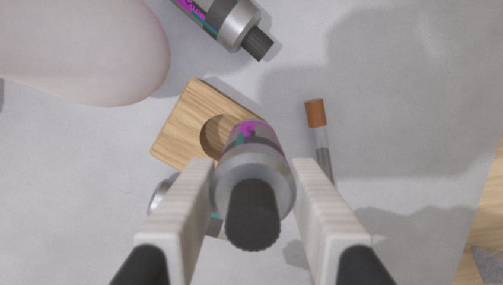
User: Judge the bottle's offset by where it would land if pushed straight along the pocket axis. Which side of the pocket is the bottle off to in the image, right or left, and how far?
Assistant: Right, 14.4 mm

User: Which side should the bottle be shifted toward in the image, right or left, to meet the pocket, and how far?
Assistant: Left, 14.4 mm

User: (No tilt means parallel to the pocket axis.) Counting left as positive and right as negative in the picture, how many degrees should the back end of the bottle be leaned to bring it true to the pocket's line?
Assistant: -3°

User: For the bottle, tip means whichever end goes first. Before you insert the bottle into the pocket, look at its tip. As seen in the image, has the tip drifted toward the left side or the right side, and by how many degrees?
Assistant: The right side, 3 degrees

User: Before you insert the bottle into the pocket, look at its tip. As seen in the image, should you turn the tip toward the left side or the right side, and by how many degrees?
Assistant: The left side, 3 degrees

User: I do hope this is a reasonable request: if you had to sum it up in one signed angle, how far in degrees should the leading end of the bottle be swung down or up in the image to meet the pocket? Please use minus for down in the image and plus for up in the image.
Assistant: -3°
